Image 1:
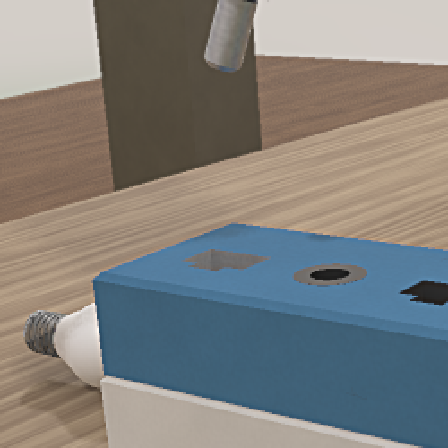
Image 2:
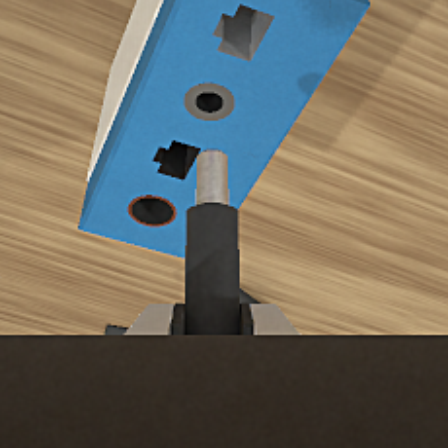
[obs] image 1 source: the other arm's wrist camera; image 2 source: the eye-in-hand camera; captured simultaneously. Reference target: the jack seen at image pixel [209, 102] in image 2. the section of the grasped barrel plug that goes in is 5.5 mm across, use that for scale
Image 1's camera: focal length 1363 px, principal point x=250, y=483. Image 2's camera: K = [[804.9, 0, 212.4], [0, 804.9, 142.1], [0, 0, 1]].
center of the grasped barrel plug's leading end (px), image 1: x=221, y=67
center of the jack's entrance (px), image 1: x=330, y=274
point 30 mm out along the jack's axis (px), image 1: x=320, y=66
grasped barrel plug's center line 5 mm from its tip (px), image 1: x=230, y=33
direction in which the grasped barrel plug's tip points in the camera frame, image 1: [-0.26, 0.85, 0.45]
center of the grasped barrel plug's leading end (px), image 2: x=212, y=153
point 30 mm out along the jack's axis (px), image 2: x=200, y=210
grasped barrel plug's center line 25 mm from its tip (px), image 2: x=212, y=294
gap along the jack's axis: 30 mm
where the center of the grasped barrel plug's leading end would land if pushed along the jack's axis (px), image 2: x=220, y=46
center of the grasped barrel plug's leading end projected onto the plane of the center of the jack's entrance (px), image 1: x=236, y=268
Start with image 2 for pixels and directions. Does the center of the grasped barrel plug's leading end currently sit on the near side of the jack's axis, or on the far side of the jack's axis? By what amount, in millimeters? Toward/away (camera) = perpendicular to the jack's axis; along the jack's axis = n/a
near side, 15 mm
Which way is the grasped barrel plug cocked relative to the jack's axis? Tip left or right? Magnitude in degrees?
left, 4°
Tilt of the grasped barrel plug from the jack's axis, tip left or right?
left
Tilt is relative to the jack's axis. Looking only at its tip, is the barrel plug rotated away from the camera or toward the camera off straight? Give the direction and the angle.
Toward the camera, 19°
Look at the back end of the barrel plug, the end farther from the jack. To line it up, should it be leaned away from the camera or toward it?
Toward it
